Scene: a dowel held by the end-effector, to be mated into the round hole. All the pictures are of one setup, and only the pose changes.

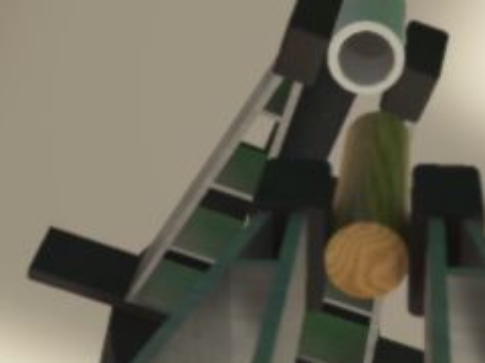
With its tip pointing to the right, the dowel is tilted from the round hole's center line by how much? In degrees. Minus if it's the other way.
0

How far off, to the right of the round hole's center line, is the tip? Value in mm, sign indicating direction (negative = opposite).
3.9

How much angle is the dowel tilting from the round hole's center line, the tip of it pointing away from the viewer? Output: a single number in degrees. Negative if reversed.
0

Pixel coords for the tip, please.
(378, 142)

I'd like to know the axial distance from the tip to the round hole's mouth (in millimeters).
36.3 mm

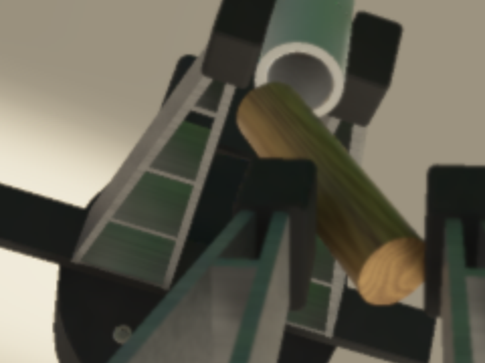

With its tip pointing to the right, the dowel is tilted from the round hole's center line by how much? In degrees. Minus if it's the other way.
-29

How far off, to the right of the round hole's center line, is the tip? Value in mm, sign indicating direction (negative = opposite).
-3.7

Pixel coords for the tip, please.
(269, 111)

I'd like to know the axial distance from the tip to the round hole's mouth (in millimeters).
10.0 mm

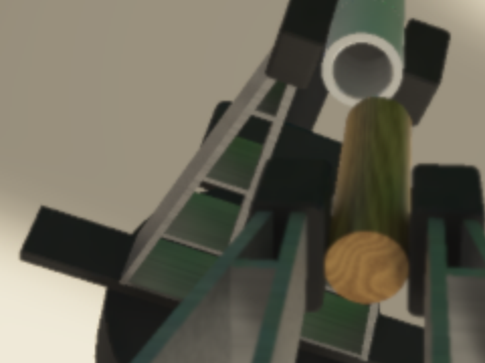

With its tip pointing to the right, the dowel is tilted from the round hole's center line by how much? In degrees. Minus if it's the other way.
0

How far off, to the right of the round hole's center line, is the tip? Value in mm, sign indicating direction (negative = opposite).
3.8

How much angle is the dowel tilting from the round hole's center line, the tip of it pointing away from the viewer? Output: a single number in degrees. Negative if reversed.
0

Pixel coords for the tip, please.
(378, 126)

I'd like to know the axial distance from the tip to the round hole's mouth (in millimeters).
24.2 mm

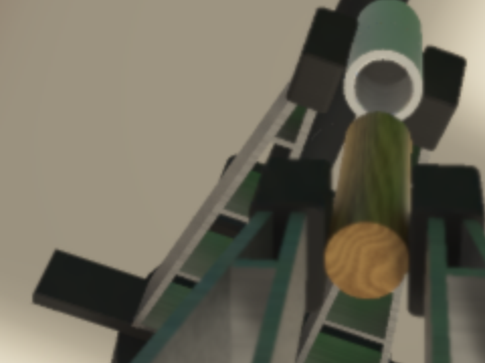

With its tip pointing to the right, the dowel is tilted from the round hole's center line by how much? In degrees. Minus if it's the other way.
0

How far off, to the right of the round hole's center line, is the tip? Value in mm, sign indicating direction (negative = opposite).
0.0

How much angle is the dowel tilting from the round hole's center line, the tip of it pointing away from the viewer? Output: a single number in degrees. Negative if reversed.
0

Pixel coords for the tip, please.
(378, 142)

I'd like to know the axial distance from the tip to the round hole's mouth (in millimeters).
28.6 mm

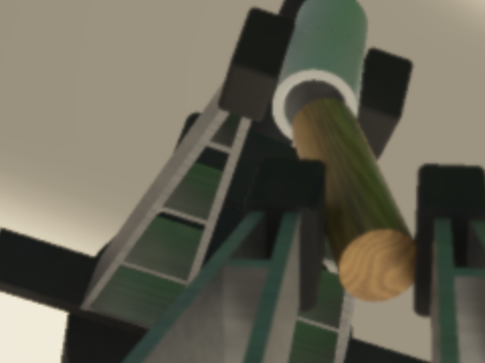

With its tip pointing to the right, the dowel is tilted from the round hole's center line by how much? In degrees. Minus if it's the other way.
-14

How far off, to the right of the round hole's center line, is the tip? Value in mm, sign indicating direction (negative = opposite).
2.2

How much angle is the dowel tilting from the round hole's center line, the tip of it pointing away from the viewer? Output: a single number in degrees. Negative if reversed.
4

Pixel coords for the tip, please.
(324, 128)

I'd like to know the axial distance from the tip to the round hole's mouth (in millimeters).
12.0 mm

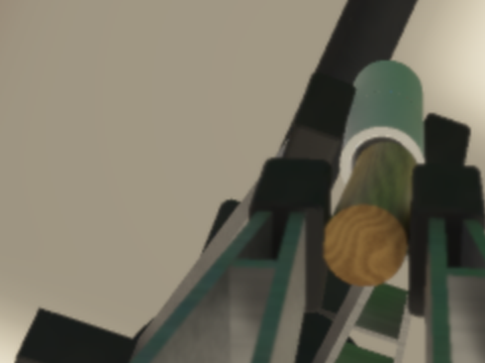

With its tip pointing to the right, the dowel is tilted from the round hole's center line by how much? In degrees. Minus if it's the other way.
3

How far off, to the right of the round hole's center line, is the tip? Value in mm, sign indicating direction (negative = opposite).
1.0

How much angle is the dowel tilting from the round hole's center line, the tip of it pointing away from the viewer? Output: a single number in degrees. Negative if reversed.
10

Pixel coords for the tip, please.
(387, 173)

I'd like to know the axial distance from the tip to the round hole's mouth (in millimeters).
11.7 mm

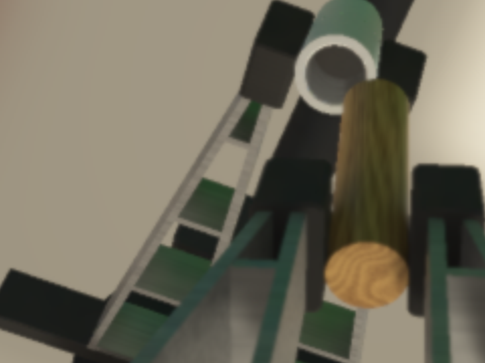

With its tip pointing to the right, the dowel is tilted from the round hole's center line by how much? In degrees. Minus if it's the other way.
0

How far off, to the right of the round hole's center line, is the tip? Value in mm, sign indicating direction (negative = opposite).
8.0

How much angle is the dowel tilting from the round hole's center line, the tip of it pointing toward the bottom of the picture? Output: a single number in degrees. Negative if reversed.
-15

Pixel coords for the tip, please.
(375, 107)

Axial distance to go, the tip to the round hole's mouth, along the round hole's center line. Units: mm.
Hard to tell when looking along the axis: probably 10 to 31 mm. A look from the side would help.

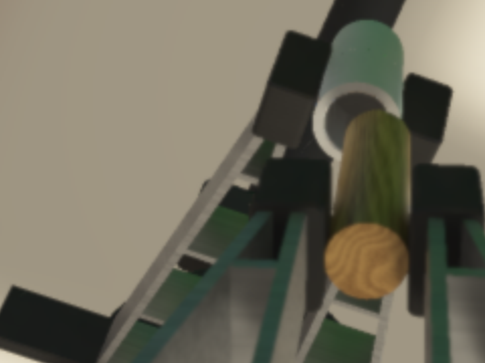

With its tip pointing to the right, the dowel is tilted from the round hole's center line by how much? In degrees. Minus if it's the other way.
0

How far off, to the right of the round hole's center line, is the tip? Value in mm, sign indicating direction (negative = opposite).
3.7

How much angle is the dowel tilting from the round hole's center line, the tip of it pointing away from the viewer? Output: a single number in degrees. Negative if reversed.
0

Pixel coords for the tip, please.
(377, 140)

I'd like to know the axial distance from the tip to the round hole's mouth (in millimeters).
4.2 mm
